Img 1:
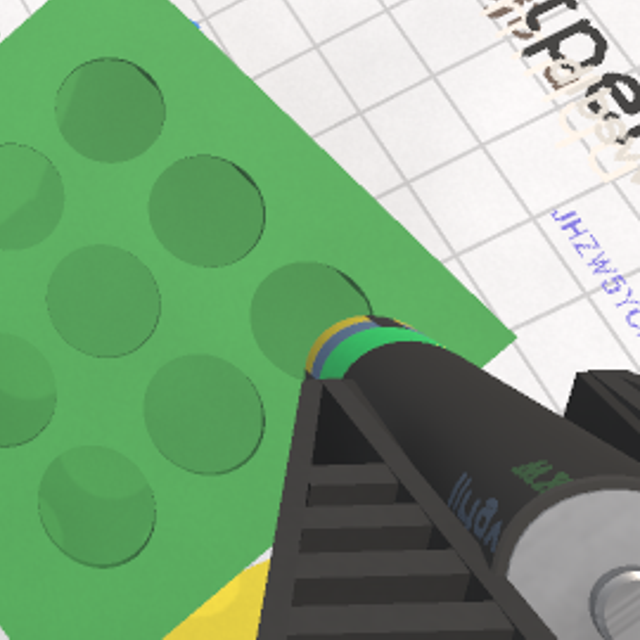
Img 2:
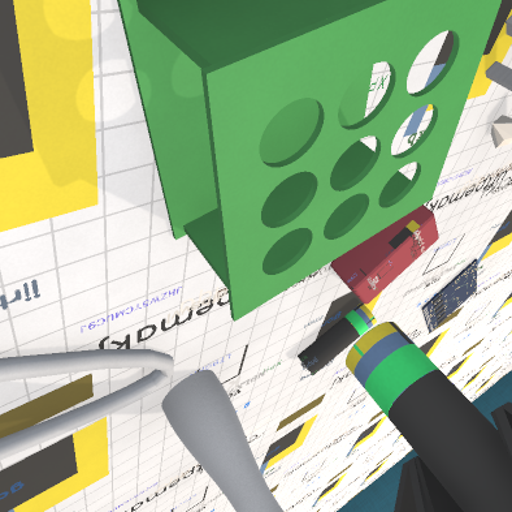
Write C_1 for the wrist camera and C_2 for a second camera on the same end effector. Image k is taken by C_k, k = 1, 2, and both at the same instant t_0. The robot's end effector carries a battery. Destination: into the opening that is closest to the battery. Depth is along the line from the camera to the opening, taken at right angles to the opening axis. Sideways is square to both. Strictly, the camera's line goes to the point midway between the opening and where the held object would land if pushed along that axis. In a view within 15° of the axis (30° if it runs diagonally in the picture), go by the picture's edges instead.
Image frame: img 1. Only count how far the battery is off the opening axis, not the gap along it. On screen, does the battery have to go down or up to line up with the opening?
Up
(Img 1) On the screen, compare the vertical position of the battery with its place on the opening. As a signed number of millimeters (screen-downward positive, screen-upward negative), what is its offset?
+3.7 mm
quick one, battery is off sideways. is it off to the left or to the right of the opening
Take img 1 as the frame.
to the left
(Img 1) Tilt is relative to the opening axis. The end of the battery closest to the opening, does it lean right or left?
It leans right.
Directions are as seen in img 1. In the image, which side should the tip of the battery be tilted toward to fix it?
Left
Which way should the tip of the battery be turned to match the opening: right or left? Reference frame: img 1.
Left
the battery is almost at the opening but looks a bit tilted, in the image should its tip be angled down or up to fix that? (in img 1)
its tip should be angled down.
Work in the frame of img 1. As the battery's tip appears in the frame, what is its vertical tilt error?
Tip tilted up
